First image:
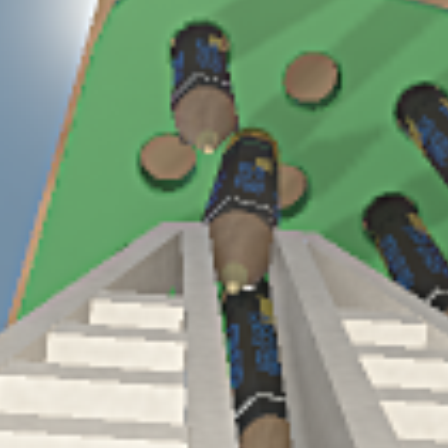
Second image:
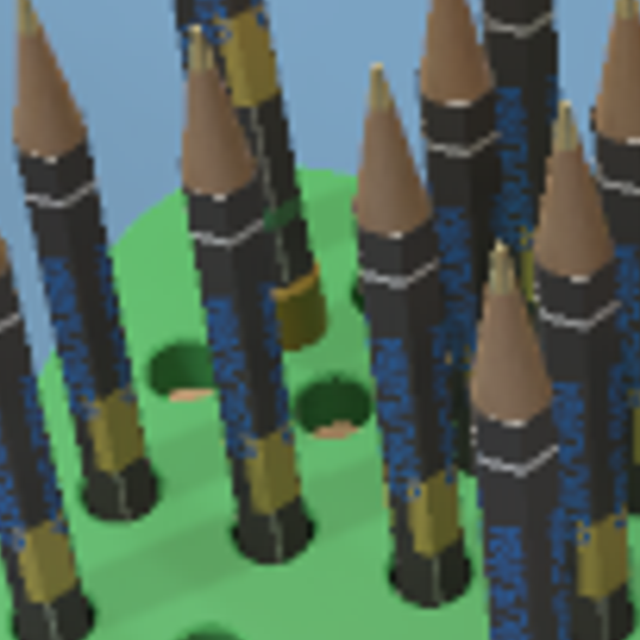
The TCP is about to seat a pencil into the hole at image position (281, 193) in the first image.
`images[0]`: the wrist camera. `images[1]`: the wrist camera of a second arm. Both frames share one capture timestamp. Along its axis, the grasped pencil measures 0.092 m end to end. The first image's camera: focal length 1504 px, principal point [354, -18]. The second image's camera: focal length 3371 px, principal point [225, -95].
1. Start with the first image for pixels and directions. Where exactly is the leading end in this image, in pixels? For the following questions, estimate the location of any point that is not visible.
[251, 153]

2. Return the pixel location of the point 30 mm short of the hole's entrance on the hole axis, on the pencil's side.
[297, 251]

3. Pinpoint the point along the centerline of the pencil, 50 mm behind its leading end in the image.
[244, 206]

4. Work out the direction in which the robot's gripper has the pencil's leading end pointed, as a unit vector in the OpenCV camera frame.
[-0.05, 0.00, 1.00]

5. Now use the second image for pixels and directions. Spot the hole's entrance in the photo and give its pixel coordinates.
[332, 405]

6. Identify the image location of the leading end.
[294, 333]

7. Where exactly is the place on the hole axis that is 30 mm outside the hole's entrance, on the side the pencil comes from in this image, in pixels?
[305, 196]

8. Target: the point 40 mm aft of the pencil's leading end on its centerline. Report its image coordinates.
[233, 18]

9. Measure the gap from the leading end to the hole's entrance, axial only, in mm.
3.4 mm

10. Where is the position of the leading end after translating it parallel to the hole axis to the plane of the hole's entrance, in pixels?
[297, 355]

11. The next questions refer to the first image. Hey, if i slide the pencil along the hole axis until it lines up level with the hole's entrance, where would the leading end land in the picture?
[250, 148]

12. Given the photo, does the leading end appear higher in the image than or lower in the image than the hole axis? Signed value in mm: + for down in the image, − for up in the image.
-6.4

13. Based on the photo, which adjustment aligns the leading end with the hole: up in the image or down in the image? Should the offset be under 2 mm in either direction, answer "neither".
down

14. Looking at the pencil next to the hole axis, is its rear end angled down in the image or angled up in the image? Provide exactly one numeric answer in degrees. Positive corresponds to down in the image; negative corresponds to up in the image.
-5.6

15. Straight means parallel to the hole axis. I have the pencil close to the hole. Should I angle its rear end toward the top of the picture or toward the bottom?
Bottom
